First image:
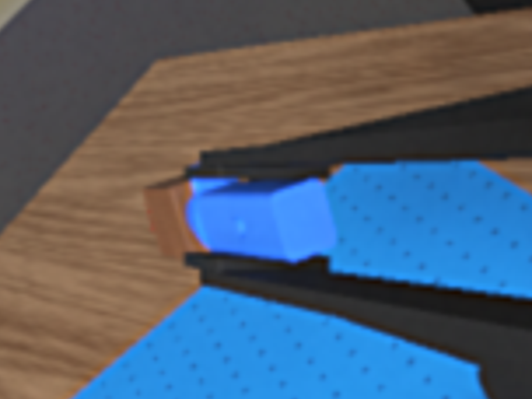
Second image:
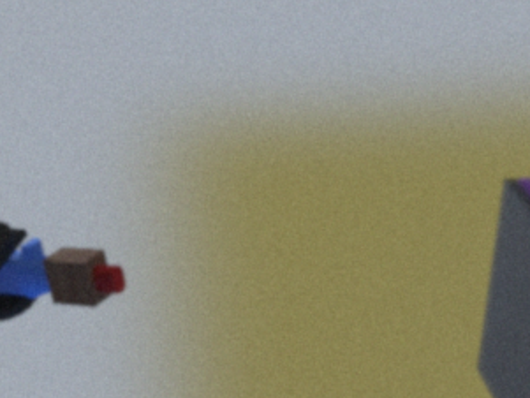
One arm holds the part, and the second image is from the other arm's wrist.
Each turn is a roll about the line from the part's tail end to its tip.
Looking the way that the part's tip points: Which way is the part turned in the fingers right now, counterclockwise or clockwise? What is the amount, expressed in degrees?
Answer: counterclockwise, 17.5 degrees
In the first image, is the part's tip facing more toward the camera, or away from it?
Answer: away
